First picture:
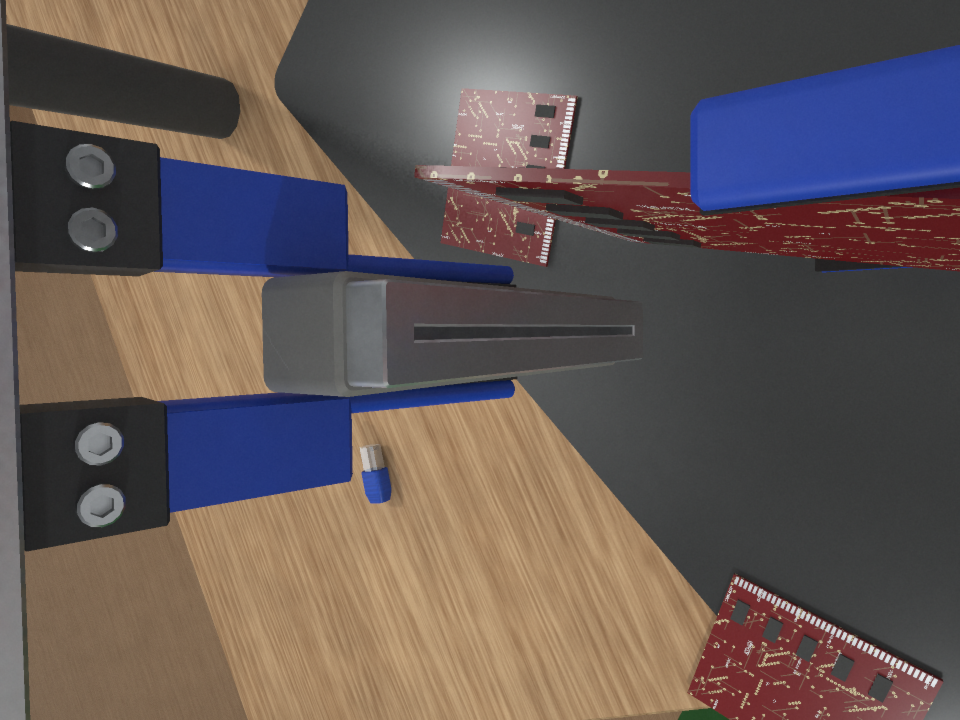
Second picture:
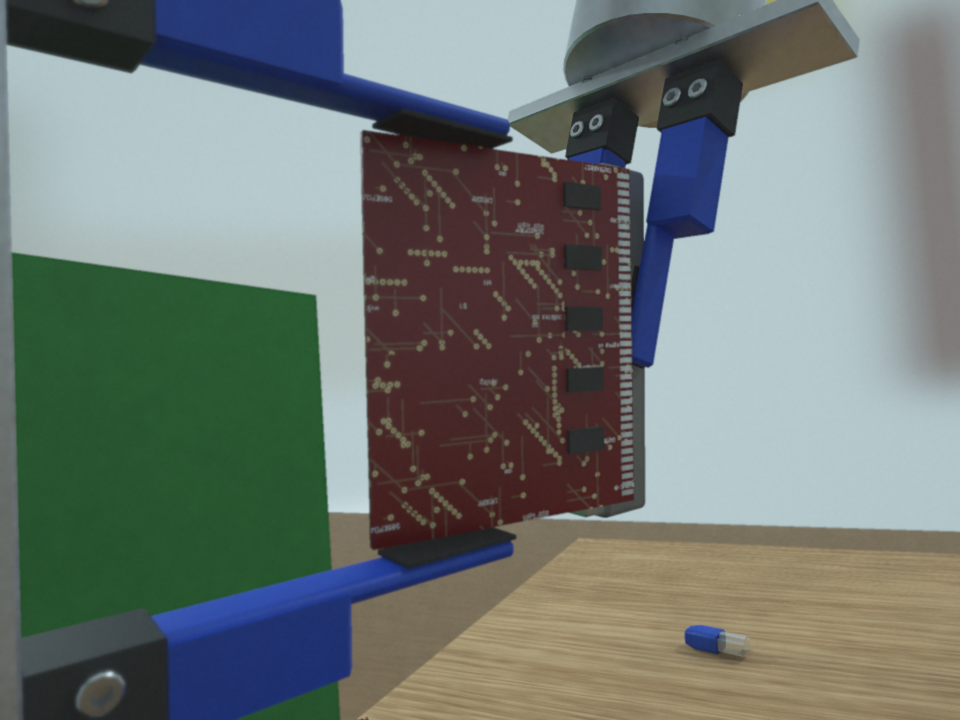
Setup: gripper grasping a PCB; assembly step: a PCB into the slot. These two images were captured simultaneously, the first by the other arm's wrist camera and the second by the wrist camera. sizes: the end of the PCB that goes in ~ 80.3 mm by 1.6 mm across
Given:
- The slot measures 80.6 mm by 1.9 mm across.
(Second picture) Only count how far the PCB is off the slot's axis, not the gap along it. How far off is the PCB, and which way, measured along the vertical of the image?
1 mm toward the top
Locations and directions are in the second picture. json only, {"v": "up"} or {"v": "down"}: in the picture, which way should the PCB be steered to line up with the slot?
{"v": "down"}
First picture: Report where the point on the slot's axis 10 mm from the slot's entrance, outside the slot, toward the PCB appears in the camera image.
[603, 331]
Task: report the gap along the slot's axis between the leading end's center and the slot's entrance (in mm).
1
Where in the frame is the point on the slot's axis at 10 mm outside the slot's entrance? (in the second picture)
[539, 342]
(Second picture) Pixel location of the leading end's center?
[630, 335]
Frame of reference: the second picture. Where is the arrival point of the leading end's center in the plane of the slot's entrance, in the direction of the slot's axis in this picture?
[631, 335]
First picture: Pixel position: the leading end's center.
[553, 214]
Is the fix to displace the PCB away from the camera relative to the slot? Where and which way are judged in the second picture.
Yes
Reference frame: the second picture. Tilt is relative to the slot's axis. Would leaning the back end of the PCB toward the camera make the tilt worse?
No
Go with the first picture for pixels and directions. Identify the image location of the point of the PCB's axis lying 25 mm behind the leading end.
[686, 223]
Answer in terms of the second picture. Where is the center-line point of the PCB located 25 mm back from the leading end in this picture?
[546, 337]
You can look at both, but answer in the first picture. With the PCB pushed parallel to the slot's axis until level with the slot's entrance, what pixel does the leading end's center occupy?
[549, 214]
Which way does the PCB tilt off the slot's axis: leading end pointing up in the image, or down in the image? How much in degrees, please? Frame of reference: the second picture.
1° up
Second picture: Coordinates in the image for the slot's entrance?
[565, 341]
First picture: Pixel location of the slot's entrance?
[554, 331]
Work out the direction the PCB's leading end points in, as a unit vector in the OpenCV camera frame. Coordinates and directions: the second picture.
[0.87, -0.03, 0.50]
